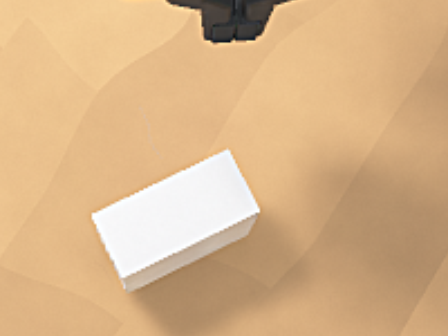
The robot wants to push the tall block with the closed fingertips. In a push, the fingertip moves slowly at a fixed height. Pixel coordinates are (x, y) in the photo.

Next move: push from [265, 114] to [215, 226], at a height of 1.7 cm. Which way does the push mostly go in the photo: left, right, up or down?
down

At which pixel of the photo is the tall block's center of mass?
[174, 225]

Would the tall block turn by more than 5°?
Yes.
